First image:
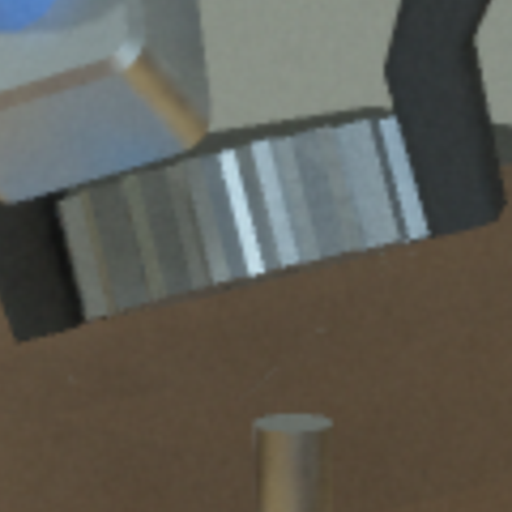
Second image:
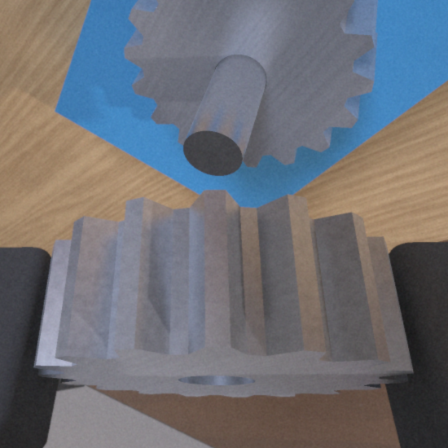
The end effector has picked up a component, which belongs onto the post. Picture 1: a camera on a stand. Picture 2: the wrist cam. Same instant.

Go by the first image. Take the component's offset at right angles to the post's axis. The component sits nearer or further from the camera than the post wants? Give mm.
Further, 7.1 mm.
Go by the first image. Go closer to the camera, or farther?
Closer.
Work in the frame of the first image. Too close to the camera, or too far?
Too far.
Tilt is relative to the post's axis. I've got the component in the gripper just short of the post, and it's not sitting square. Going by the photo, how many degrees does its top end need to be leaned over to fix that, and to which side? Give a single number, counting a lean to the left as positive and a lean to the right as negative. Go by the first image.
-13°
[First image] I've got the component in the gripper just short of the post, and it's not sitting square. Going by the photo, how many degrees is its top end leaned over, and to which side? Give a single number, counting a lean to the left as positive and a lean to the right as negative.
13°
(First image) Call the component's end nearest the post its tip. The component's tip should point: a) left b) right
a
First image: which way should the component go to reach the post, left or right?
right
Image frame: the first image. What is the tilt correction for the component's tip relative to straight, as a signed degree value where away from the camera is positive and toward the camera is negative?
+13°
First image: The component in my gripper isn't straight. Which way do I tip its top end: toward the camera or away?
Toward the camera.
